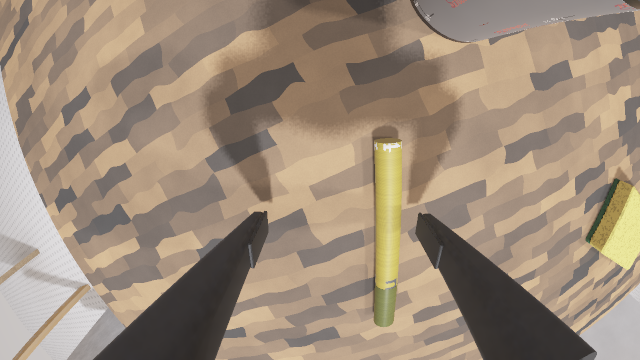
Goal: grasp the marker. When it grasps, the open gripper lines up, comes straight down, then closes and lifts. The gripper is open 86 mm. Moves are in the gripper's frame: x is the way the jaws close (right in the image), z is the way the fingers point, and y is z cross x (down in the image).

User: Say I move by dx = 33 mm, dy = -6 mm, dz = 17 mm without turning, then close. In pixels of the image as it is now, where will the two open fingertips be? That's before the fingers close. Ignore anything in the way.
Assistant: [326, 201] and [457, 201]

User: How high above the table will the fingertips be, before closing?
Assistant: 5 mm

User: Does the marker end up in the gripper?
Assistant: Yes.
